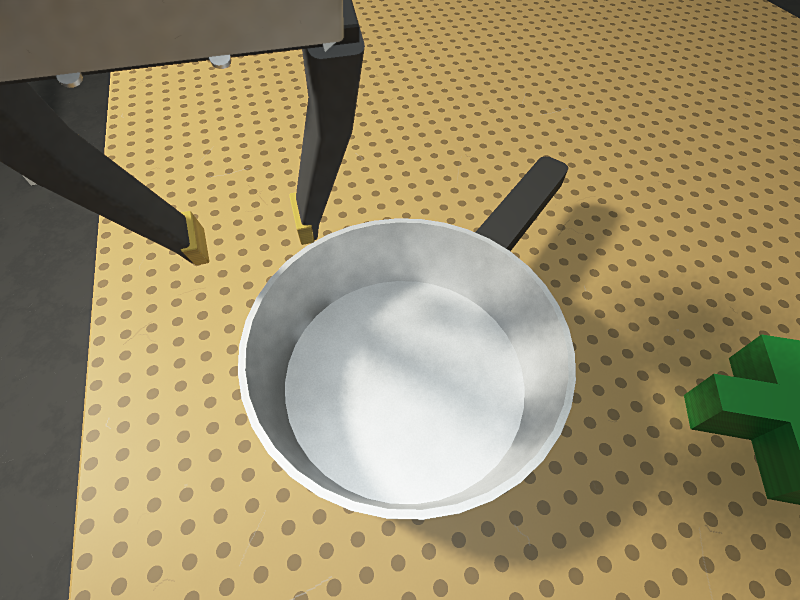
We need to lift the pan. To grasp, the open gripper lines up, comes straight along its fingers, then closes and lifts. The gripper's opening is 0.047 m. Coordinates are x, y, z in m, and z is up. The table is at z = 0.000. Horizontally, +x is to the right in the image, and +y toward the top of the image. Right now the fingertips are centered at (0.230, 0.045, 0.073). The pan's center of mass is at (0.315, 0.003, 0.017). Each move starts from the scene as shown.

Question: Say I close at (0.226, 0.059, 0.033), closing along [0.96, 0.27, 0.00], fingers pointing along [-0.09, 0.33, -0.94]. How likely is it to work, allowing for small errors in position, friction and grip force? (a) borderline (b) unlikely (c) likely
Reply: b

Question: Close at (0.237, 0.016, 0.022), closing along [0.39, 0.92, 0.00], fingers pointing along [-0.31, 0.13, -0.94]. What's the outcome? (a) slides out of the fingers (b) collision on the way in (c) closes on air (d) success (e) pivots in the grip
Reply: b

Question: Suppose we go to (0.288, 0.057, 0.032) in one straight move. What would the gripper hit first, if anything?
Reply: The pan
